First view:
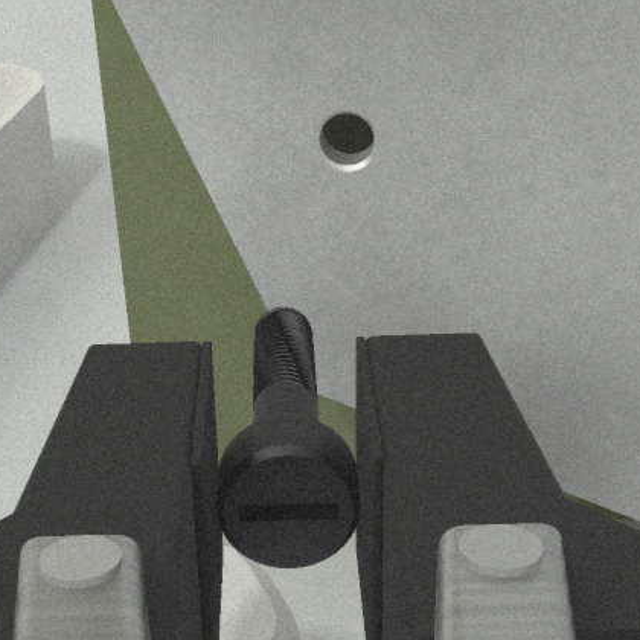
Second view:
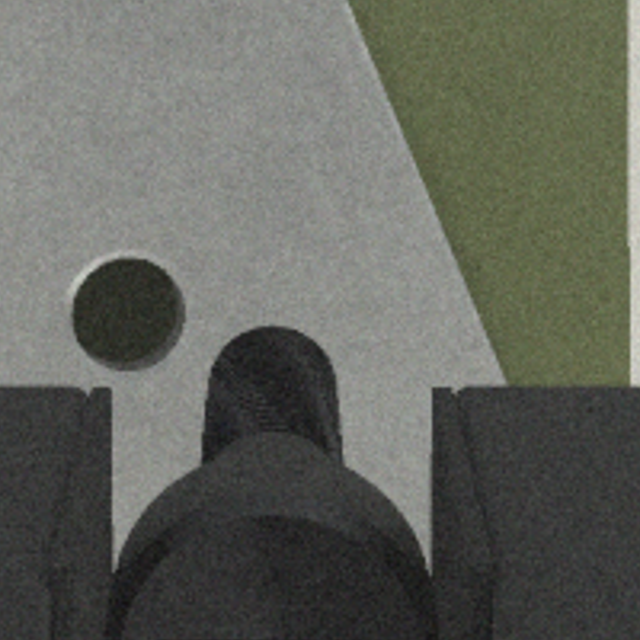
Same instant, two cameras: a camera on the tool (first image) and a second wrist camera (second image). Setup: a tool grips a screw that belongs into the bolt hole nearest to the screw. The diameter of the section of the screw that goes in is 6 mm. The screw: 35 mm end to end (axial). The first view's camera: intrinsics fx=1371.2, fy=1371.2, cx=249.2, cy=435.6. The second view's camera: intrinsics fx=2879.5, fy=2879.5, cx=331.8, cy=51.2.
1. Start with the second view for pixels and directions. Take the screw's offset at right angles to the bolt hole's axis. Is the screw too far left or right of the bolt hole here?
right
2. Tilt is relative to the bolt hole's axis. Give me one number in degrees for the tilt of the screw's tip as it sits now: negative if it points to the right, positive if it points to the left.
-9°
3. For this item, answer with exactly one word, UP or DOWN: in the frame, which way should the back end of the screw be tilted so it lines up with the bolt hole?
UP
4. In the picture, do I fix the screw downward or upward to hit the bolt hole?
Fix it downward in the picture.
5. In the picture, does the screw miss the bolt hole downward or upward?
It misses upward in the picture.
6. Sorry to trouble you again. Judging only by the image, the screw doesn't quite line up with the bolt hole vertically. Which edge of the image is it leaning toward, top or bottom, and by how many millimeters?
Top, 2.3 mm
